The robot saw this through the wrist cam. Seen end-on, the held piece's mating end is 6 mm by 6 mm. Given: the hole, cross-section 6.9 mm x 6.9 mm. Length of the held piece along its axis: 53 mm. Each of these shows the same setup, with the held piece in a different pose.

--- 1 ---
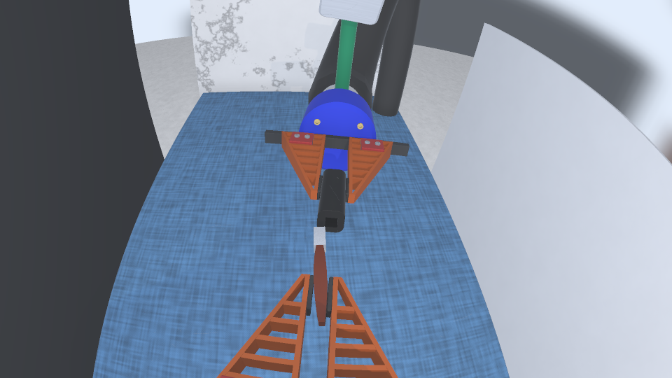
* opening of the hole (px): (331, 222)

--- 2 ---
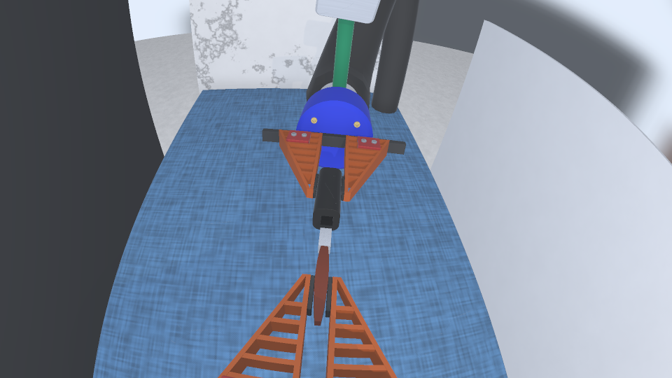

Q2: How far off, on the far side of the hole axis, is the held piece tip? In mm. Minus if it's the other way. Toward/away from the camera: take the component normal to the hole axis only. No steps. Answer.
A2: 0.0
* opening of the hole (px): (326, 220)

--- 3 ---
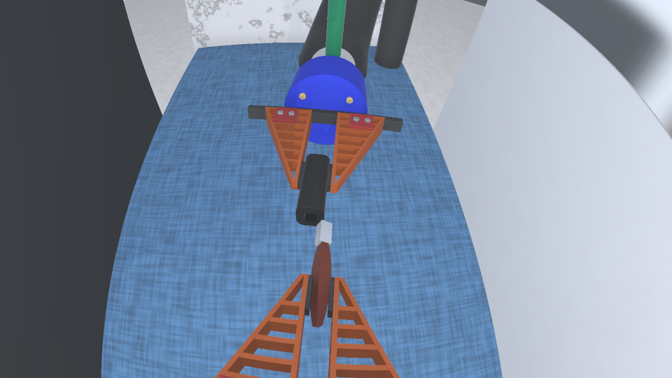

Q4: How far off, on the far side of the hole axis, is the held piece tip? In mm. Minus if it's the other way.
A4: -0.9
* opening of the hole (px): (310, 217)

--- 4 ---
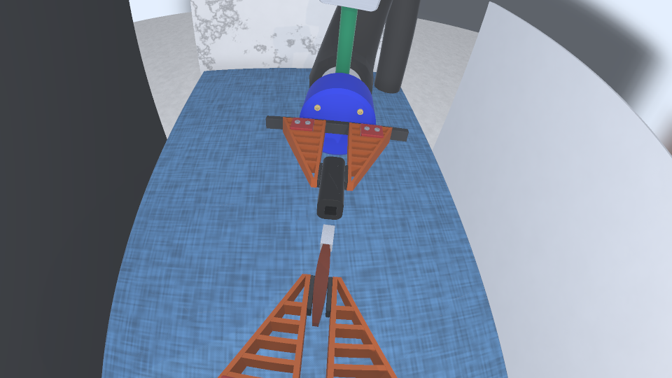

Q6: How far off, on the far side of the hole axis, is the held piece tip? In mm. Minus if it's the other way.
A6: -3.1
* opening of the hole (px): (330, 210)

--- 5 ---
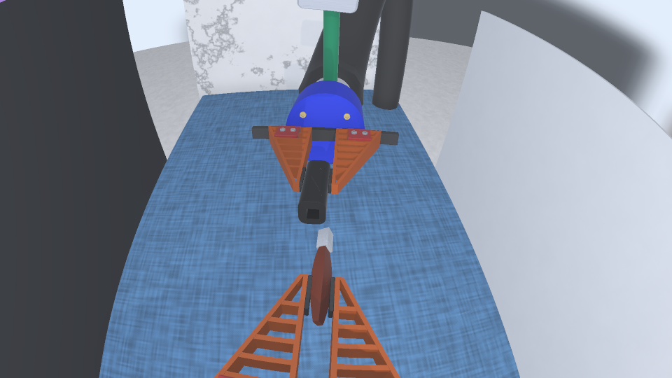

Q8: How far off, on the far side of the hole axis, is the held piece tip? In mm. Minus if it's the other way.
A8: 6.0
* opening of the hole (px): (312, 214)

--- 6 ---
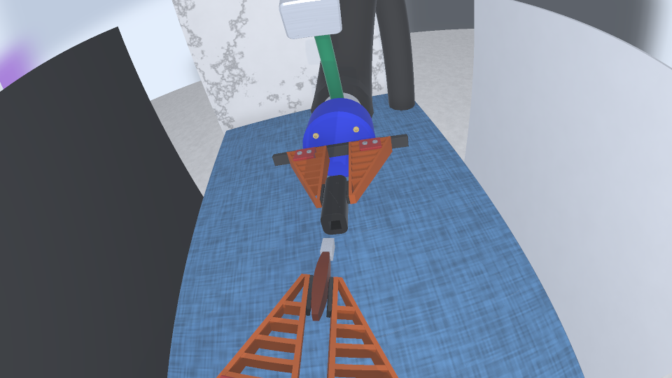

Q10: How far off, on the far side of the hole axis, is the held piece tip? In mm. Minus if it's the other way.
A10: -1.3
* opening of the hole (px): (335, 225)

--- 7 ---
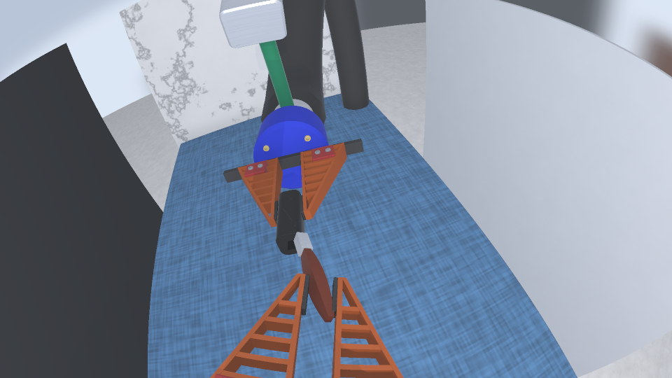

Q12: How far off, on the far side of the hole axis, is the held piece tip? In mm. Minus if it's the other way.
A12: -8.4
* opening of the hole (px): (291, 245)

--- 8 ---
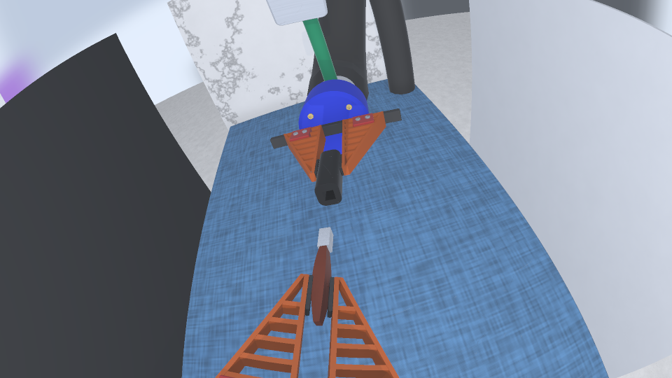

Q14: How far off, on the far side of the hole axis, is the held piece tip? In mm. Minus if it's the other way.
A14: 1.4
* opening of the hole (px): (329, 195)
